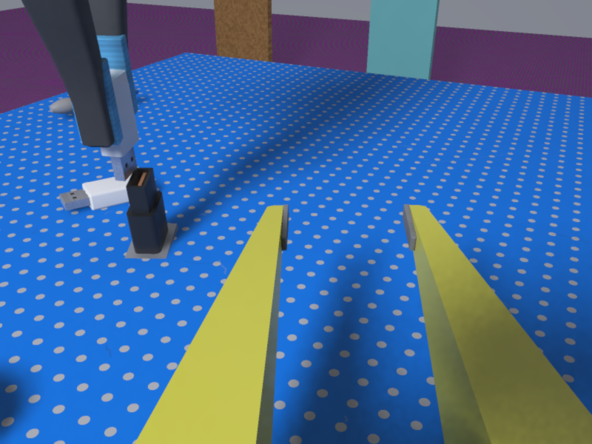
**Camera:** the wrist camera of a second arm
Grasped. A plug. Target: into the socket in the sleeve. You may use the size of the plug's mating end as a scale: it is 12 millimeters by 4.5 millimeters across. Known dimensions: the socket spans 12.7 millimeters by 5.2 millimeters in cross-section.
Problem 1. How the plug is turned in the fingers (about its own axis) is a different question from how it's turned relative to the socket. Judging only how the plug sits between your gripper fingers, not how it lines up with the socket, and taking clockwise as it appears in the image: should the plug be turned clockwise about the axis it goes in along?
No

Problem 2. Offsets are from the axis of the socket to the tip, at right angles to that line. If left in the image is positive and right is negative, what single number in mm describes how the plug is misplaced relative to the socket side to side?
+4.9 mm

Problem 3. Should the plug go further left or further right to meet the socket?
right

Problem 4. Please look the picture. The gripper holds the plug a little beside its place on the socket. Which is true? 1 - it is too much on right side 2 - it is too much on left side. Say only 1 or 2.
2

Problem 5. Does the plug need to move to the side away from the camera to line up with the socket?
No

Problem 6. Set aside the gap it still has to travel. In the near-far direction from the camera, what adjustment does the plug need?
Move it nearer the camera.

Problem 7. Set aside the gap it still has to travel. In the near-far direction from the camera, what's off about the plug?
It's too far from the camera.

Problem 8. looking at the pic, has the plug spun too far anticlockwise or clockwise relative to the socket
clockwise

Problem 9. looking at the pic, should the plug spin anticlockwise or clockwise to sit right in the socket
anticlockwise
